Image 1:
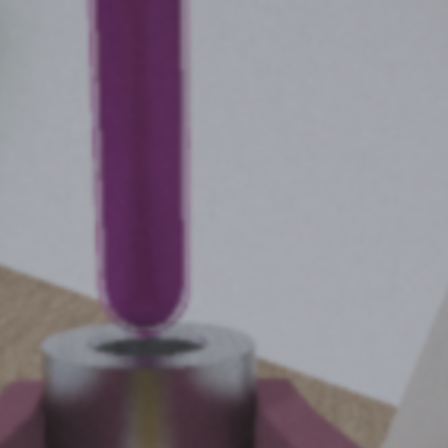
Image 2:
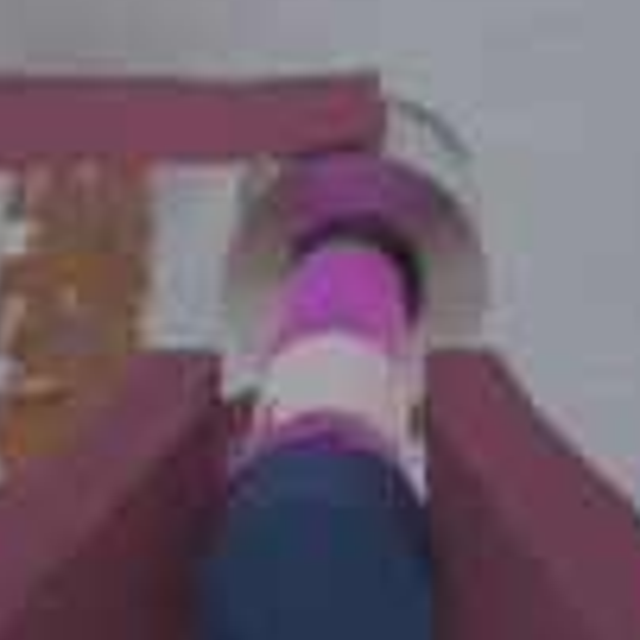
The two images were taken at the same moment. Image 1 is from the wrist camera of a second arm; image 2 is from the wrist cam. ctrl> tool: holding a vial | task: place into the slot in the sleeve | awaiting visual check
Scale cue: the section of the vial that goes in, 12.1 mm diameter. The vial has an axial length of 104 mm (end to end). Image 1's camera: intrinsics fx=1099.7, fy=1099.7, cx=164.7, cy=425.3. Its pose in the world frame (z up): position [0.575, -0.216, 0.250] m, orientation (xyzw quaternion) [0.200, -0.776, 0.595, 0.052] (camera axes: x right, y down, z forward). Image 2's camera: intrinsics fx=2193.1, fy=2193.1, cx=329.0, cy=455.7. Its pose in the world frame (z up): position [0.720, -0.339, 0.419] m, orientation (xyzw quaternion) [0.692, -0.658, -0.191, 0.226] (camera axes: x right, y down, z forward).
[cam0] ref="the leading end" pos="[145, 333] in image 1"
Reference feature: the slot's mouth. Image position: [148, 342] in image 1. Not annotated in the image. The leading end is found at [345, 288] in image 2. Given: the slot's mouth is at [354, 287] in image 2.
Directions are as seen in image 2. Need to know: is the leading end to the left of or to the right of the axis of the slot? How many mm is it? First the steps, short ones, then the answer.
Leading end at [345, 288], slot at [354, 287]
Gap along the axis ≈ 1.5 mm
Pushed straight in, it lands at [345, 286]
Its miss has a component of 9.0 px left
Scale that way ≈ 9.45 px/mm
Offset = 9.0 / 9.45 = 1.0 mm
So: 1.0 mm left
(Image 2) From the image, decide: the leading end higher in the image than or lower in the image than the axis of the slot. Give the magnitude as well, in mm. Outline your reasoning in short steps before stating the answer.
Leading end at [345, 288], slot at [354, 287]
Gap along the axis ≈ 1.5 mm
Pushed straight in, it lands at [345, 286]
Its miss has a component of 1.4 px toward the top of the picture
Scale that way ≈ 9.31 px/mm
Offset = 1.4 / 9.31 = 0.2 mm
So: 0.2 mm higher
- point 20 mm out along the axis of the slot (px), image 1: [145, 187]
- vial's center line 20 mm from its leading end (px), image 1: [141, 176]
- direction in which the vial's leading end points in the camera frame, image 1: [0.02, 0.96, 0.29]
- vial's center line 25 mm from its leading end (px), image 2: [340, 338]
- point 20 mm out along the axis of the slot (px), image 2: [352, 326]
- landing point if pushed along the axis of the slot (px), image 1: [145, 344]
